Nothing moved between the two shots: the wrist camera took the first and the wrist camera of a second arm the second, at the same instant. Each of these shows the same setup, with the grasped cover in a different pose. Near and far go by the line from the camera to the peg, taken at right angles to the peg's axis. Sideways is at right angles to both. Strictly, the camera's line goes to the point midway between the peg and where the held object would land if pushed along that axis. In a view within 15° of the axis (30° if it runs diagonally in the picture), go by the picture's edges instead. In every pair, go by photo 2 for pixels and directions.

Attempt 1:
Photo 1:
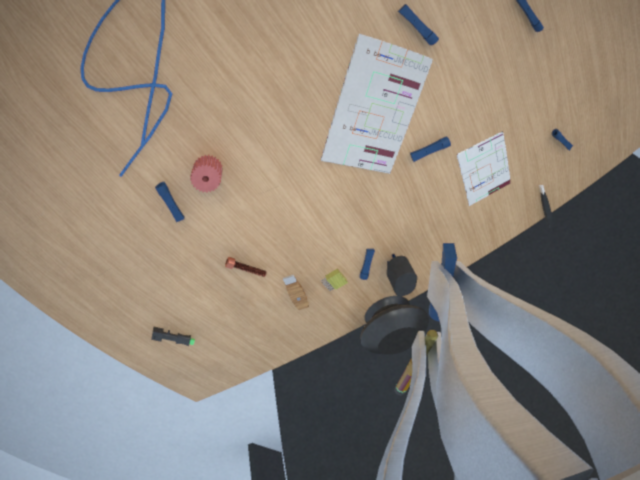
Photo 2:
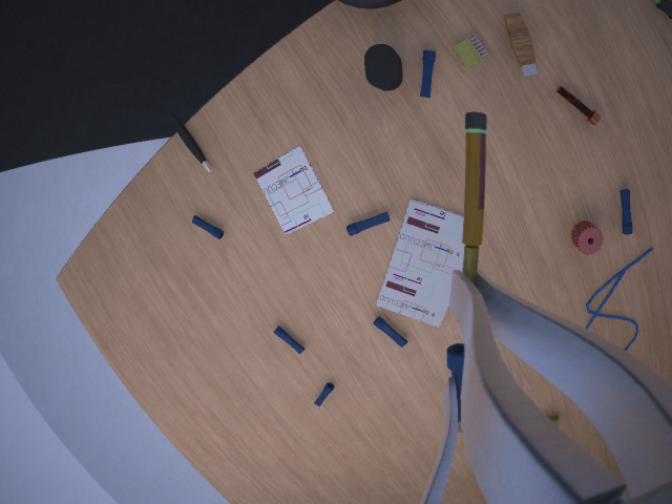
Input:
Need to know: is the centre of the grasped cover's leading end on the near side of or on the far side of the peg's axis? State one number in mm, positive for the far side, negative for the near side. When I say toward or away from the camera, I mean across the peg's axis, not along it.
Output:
4
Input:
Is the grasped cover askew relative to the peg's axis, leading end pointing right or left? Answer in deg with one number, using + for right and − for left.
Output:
-7
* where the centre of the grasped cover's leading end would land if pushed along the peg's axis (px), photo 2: (462, 319)

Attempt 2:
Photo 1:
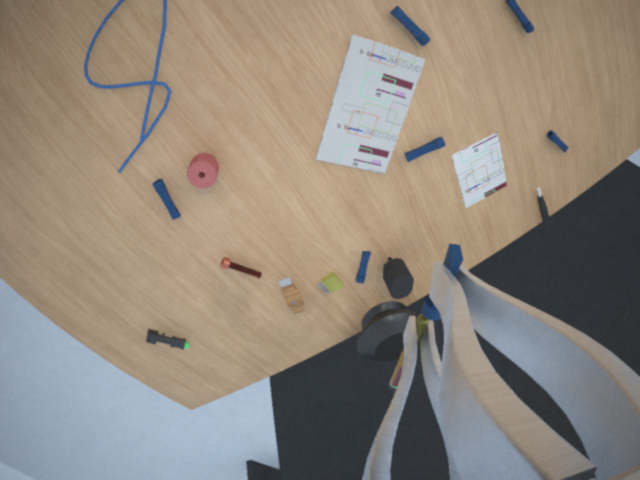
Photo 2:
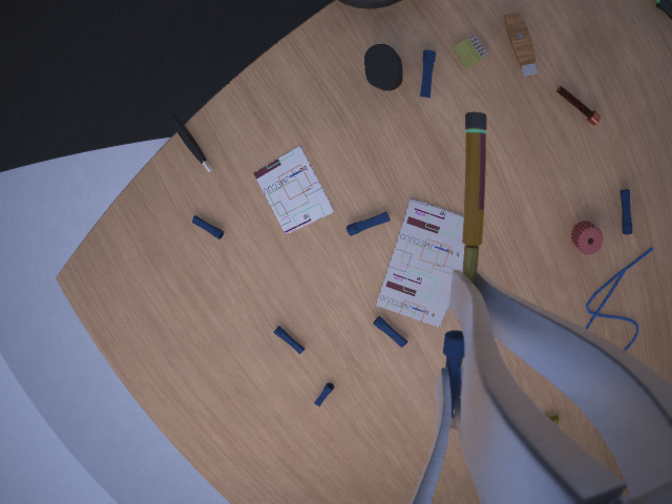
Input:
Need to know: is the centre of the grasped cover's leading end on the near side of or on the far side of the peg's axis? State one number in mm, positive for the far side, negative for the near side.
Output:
-1
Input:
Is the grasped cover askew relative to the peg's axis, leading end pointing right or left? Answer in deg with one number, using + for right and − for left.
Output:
0
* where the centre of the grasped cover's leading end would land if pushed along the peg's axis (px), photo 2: (458, 323)

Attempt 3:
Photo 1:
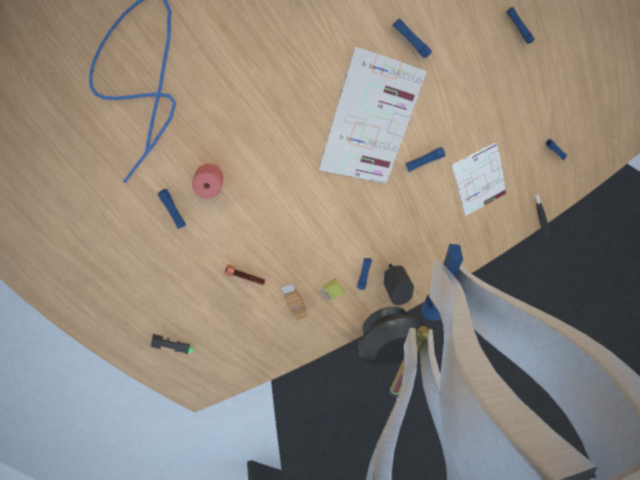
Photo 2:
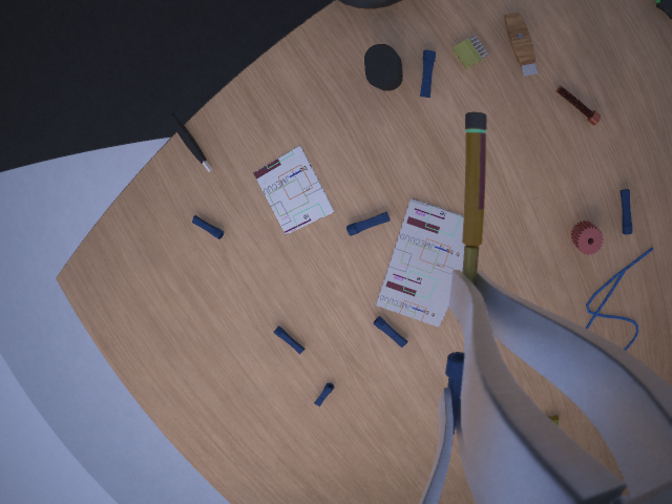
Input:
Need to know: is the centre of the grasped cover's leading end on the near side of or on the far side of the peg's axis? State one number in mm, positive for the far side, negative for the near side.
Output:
0
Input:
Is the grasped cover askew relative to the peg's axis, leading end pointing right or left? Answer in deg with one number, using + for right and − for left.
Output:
0
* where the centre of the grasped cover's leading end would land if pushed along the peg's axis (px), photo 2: (464, 323)

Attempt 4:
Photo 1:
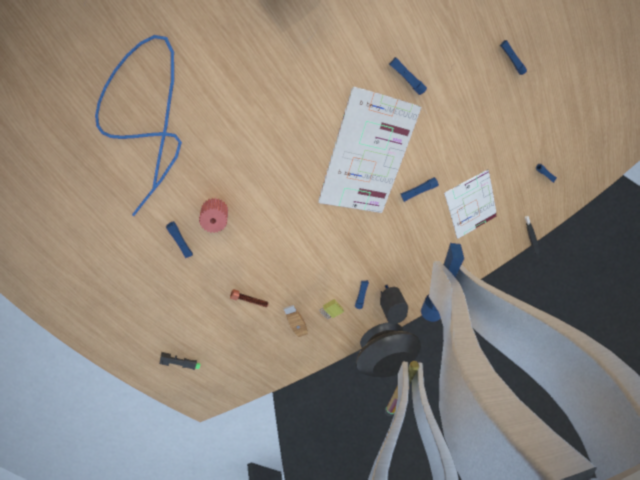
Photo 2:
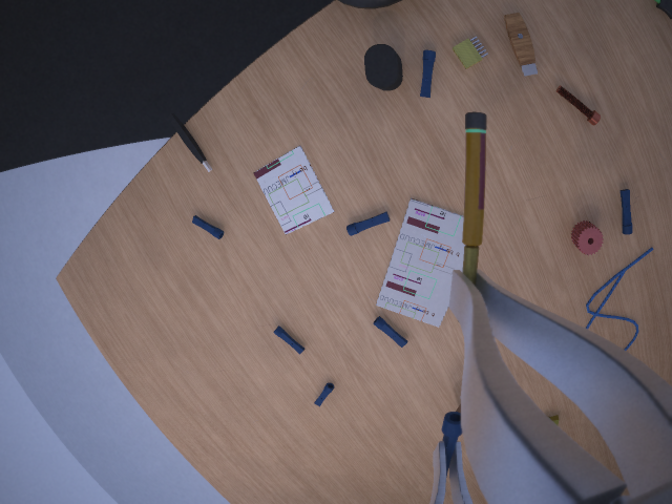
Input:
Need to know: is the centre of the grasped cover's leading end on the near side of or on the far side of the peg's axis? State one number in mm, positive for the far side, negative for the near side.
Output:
3
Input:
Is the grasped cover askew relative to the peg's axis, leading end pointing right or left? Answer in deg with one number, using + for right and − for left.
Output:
2
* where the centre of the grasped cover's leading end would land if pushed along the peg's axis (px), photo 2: (470, 321)
